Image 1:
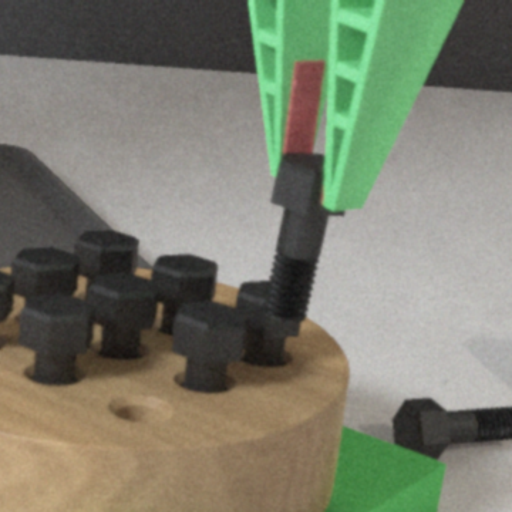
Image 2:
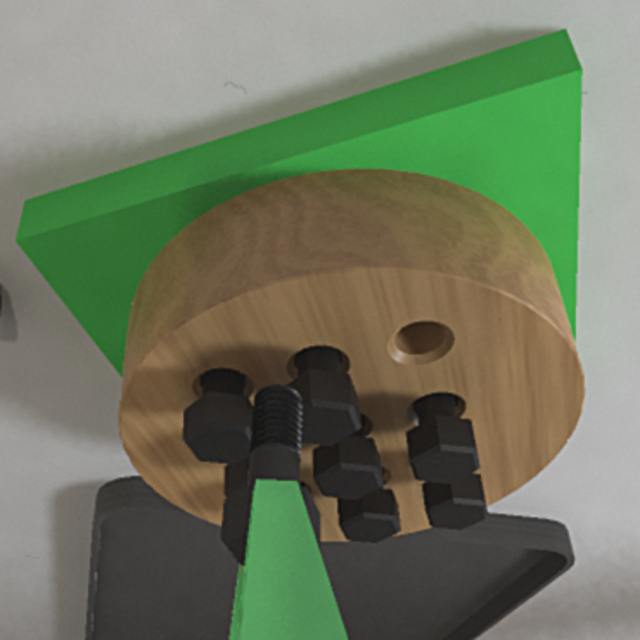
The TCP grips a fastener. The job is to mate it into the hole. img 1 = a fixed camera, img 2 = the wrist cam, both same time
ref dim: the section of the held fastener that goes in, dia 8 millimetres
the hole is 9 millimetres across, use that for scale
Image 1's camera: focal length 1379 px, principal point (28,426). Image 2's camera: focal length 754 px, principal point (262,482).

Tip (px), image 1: (284,315)
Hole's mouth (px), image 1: (140,408)
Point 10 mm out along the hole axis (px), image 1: (144,356)
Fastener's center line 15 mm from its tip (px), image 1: (301,235)
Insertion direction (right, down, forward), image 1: [-0.04, 0.90, 0.43]
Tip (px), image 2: (277,399)
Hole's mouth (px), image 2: (420,343)
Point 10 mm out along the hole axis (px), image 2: (427,388)
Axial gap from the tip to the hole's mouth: 15.5 mm
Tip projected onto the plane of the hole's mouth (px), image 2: (276,327)
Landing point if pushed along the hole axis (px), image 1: (273,395)

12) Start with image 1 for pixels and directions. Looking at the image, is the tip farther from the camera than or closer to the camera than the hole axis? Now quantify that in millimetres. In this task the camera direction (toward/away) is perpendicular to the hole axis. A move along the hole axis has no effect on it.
11.7 mm farther

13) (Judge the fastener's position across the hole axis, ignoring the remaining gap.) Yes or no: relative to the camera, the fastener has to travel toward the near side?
Yes

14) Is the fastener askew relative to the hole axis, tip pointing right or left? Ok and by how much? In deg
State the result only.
5 degrees left

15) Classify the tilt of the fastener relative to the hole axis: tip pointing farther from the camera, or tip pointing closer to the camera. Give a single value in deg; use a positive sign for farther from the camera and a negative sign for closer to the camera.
1
